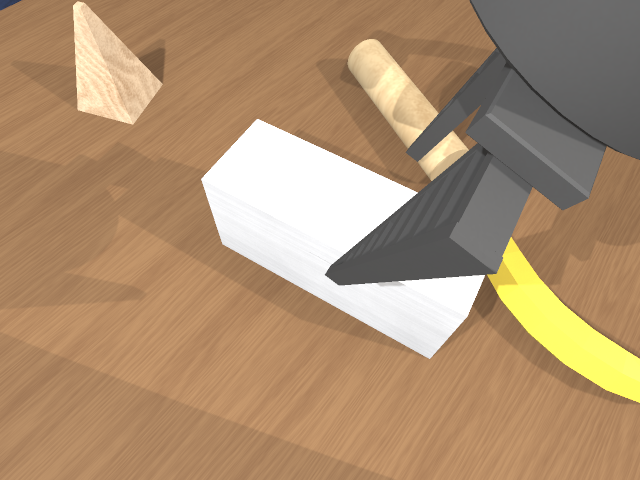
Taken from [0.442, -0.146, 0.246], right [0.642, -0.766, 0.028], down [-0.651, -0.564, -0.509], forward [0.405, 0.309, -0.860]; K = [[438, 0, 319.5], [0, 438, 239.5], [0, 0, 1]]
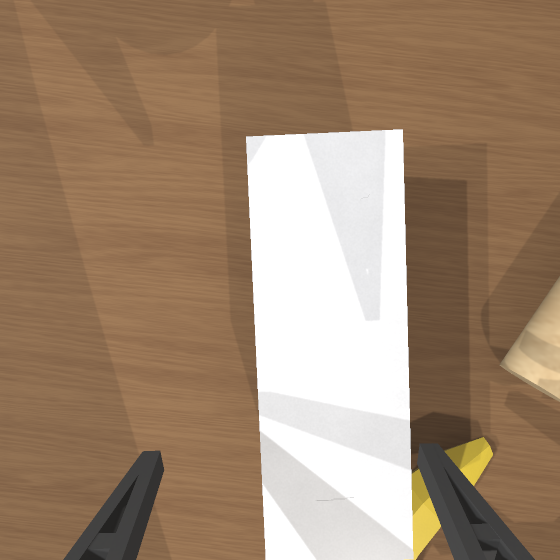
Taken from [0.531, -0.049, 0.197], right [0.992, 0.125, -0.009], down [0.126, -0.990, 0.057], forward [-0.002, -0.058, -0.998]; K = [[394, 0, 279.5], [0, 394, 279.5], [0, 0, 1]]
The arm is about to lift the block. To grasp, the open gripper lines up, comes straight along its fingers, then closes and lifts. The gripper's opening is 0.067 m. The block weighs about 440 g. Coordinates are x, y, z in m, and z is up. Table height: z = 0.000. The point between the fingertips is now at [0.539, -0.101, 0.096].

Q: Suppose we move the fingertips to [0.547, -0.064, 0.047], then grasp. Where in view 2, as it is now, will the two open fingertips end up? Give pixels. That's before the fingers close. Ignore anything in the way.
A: [231, 304] and [407, 298]

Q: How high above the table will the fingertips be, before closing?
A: 0.047 m

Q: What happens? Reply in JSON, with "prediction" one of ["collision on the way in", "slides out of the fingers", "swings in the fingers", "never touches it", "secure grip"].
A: {"prediction": "secure grip"}
